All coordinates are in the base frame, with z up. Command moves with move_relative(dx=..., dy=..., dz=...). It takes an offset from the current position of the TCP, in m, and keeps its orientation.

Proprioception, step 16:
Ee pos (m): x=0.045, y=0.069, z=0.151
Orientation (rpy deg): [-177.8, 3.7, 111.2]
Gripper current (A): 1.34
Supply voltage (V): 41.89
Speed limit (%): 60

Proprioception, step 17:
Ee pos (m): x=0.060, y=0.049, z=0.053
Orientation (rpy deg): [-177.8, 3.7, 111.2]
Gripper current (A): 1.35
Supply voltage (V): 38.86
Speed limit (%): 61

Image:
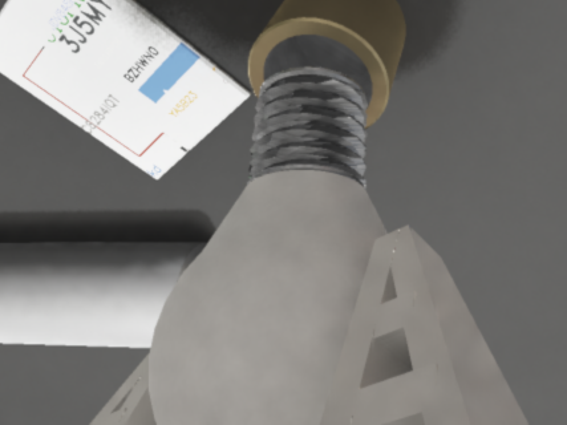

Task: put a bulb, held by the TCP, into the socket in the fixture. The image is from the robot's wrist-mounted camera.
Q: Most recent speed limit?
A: 61%
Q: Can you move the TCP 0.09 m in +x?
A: move_relative(dx=0.090, dy=0.000, dz=0.000)
